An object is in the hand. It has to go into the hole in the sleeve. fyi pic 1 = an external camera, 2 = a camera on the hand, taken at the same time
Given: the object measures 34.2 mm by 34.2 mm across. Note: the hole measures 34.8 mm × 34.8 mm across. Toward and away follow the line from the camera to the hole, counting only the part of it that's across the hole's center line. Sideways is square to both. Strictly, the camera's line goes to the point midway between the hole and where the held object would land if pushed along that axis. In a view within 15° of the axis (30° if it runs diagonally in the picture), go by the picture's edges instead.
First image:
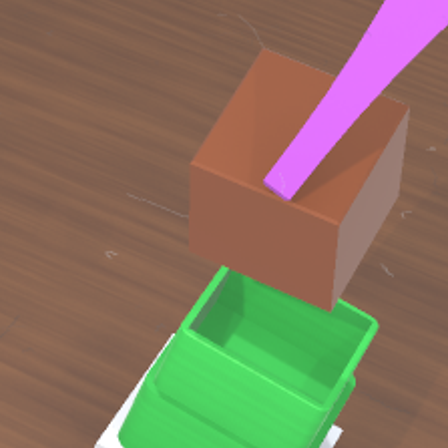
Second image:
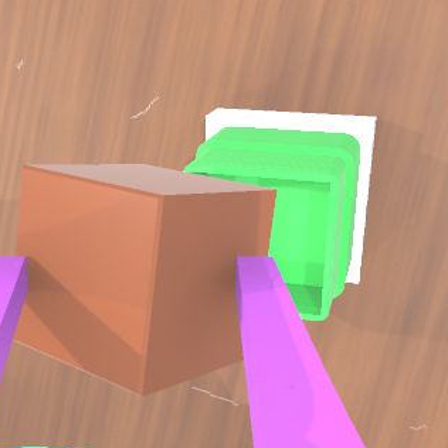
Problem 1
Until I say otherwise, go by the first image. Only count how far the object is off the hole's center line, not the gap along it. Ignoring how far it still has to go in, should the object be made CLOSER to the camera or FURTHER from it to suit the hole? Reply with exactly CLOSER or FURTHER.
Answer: FURTHER
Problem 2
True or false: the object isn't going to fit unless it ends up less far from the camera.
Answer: False
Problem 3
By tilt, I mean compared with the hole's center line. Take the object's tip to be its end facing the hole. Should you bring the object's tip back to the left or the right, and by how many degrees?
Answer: The left, 12°
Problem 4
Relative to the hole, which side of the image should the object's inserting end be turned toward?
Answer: Left
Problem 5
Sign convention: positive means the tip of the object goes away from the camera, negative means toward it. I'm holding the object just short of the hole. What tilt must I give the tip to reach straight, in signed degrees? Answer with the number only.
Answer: -21
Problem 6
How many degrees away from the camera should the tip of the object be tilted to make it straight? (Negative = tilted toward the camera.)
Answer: -21°
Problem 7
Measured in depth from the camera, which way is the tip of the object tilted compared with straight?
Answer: Away from the camera
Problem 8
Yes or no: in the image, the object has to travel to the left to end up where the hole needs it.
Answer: No
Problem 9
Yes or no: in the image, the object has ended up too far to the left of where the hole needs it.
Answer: Yes
